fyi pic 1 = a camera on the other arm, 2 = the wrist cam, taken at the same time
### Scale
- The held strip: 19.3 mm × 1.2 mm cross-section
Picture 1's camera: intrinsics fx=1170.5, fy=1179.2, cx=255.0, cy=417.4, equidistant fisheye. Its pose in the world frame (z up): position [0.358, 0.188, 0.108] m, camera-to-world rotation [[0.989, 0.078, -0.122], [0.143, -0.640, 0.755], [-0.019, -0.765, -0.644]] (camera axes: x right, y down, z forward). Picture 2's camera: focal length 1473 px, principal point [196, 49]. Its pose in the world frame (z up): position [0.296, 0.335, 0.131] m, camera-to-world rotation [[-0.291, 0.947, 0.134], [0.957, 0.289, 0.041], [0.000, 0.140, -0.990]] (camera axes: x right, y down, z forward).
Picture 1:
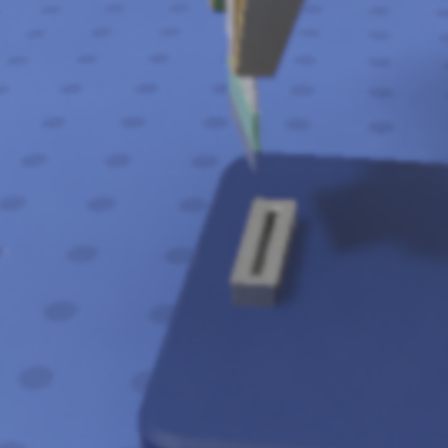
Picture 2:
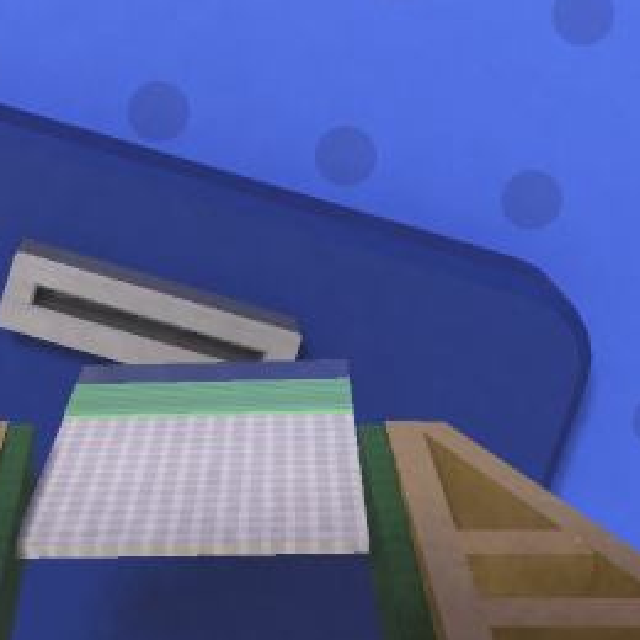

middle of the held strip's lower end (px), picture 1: [245, 141]
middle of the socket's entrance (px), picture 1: [264, 239]
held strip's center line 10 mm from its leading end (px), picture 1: [243, 83]
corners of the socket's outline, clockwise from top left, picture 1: [268, 207], [278, 208], [261, 274], [250, 274]
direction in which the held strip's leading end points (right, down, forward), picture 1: [0.03, 0.72, 0.69]
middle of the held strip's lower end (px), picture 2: [214, 370]
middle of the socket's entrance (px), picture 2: [148, 329]
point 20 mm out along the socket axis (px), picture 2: [139, 424]
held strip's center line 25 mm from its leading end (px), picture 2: [193, 519]
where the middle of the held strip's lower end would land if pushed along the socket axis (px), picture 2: [212, 308]
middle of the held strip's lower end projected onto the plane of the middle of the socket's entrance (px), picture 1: [247, 223]

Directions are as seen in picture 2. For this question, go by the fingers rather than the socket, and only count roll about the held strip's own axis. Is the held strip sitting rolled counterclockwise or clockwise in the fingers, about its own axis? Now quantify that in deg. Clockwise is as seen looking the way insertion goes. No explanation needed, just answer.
counterclockwise, 3°

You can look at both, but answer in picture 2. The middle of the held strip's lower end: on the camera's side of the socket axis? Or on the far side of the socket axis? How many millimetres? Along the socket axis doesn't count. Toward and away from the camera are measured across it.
camera's side, 2.1 mm

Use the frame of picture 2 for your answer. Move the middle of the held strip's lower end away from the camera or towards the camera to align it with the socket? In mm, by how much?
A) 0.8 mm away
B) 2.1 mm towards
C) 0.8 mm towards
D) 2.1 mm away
D

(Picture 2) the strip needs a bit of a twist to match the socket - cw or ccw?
cw

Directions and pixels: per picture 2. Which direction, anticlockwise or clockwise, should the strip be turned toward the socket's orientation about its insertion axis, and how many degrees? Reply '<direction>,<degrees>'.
clockwise,20

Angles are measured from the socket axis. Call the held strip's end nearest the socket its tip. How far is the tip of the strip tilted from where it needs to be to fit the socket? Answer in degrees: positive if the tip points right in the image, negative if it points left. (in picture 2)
+3°
